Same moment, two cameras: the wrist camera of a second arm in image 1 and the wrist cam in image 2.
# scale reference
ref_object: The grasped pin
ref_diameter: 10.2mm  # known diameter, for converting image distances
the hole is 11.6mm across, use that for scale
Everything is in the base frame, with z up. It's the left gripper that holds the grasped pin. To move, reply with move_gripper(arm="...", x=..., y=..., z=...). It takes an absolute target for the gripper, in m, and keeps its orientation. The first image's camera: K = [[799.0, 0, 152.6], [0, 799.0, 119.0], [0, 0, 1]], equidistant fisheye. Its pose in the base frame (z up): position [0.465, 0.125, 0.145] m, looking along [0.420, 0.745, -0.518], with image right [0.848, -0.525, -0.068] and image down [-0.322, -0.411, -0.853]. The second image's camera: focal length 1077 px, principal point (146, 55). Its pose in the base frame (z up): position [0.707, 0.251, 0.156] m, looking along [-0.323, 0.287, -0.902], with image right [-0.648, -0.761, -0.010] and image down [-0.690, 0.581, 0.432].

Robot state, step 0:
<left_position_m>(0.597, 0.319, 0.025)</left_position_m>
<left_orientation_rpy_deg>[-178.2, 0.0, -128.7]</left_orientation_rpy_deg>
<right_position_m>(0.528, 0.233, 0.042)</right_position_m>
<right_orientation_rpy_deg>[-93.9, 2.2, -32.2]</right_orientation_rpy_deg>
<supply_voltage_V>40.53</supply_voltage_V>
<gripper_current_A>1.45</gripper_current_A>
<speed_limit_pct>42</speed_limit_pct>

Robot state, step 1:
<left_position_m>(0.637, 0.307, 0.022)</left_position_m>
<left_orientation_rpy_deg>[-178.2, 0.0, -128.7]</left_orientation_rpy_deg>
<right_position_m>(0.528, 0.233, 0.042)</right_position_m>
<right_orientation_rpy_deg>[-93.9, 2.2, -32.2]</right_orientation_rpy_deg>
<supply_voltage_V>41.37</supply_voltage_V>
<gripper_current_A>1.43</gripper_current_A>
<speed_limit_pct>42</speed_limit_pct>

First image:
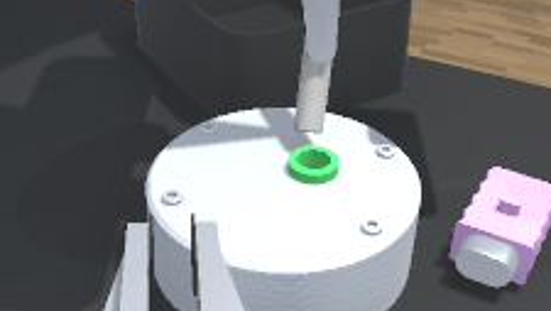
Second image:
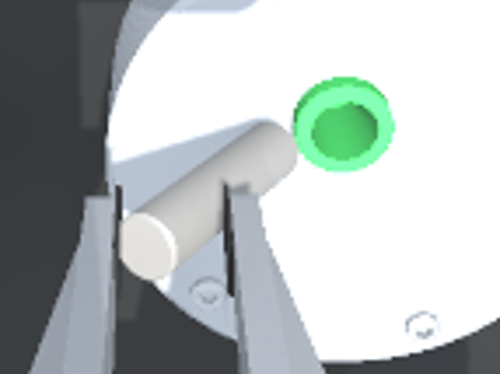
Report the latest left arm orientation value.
[-178.2, 0.0, -128.7]

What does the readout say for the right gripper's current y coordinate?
0.233 m
